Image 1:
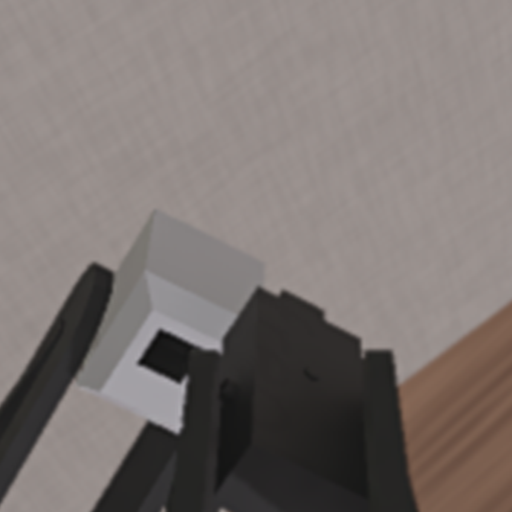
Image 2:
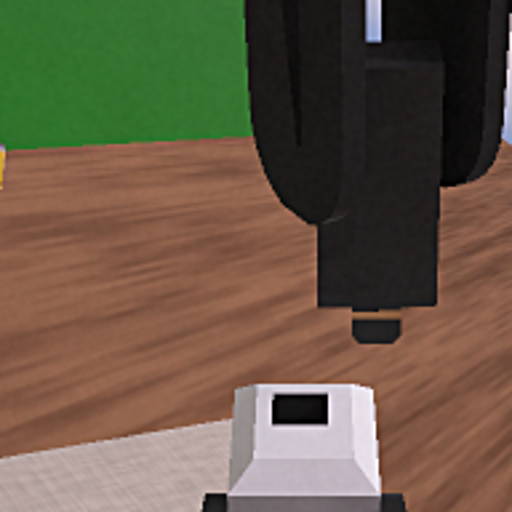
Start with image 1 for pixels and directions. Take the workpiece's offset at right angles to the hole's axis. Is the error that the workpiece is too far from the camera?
No

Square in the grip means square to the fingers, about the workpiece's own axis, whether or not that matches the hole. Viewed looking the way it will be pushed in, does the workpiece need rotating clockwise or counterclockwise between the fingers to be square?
counterclockwise

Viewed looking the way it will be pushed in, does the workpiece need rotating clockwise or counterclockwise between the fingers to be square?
counterclockwise

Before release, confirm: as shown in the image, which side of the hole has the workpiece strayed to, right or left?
Right

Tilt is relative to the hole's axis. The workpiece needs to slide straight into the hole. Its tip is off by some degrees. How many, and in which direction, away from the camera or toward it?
2 degrees, away from the camera.

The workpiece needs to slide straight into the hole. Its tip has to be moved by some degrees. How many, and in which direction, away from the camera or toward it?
2 degrees, toward the camera.
